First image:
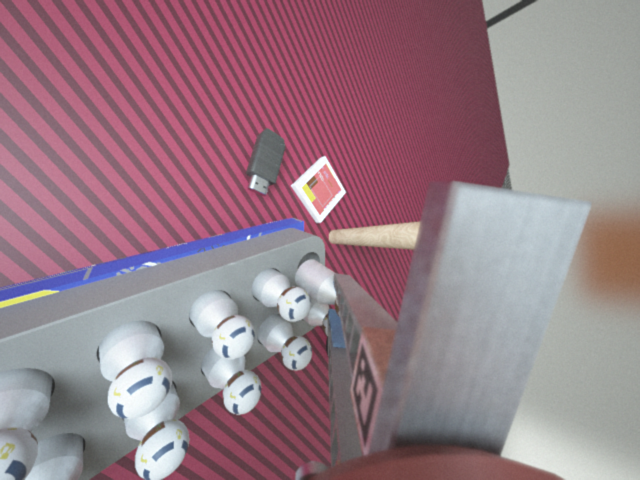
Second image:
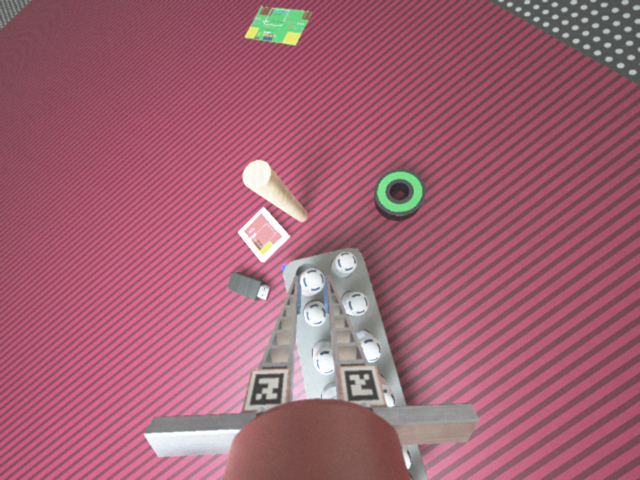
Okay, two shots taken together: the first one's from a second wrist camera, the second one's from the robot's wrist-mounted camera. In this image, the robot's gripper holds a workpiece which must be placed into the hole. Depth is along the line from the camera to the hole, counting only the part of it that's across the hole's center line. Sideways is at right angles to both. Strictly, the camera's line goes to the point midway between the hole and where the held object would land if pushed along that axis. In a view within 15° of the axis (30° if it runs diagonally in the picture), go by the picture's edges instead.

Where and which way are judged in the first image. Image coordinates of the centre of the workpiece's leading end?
(306, 272)
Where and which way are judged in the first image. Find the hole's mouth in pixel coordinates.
(309, 266)
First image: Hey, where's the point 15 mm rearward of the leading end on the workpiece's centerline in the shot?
(323, 285)
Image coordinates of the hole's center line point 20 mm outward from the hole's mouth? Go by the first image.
(331, 278)
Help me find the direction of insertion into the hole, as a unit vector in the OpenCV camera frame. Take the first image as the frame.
[-0.69, -0.23, 0.69]
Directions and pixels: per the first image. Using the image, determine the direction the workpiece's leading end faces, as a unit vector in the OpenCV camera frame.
[-0.67, -0.35, 0.65]
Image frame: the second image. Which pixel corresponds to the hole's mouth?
(307, 275)
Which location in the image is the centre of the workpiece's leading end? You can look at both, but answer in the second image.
(307, 284)
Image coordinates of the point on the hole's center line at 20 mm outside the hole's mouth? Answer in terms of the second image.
(306, 272)
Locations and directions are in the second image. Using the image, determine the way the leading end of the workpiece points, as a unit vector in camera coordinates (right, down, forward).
[-0.15, 0.28, 0.95]
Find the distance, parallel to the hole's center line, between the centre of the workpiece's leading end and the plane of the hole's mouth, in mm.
7 mm
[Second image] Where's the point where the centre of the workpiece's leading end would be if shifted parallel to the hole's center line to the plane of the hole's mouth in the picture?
(307, 285)
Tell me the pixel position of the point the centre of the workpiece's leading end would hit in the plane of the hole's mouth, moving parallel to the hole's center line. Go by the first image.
(299, 268)
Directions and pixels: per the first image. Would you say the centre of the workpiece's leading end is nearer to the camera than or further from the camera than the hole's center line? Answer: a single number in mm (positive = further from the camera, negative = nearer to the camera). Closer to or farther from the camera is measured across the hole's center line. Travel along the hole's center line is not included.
-7
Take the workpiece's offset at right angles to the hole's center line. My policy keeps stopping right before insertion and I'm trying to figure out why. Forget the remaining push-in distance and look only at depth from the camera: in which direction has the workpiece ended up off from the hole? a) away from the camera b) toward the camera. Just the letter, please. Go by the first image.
b
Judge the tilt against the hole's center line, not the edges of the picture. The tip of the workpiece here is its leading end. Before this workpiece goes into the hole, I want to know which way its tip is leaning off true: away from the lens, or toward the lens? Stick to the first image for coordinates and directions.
Toward the lens
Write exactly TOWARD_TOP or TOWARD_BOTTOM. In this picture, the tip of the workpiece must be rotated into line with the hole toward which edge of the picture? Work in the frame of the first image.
TOWARD_BOTTOM
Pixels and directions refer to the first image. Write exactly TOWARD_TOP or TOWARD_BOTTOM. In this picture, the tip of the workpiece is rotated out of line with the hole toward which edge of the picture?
TOWARD_TOP
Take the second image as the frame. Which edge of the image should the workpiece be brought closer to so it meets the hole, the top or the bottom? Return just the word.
top
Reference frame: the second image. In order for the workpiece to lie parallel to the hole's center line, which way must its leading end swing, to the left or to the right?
right
